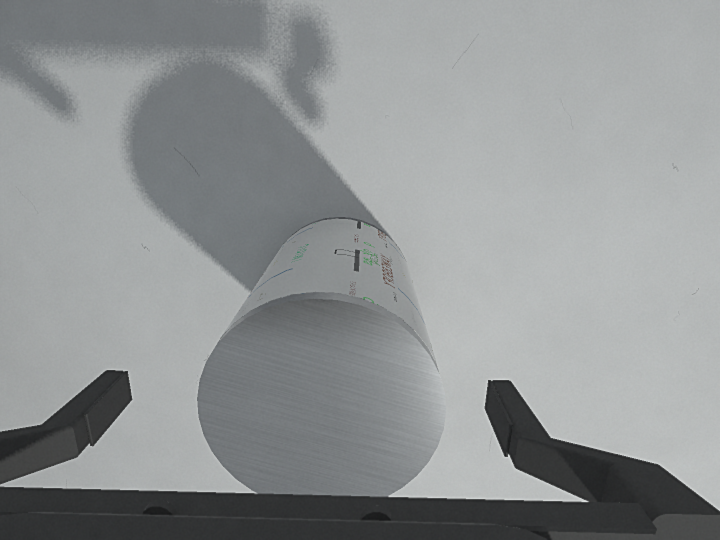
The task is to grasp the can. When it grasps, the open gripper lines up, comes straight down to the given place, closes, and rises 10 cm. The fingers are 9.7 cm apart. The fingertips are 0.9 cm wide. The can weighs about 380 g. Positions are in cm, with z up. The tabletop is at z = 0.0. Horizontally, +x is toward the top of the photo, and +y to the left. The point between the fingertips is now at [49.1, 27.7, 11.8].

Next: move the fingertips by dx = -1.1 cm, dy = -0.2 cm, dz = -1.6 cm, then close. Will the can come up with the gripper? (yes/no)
yes

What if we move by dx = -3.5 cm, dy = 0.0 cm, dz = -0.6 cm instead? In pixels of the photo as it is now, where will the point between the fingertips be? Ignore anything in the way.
[314, 474]

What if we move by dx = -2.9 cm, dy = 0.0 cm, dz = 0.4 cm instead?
[310, 484]
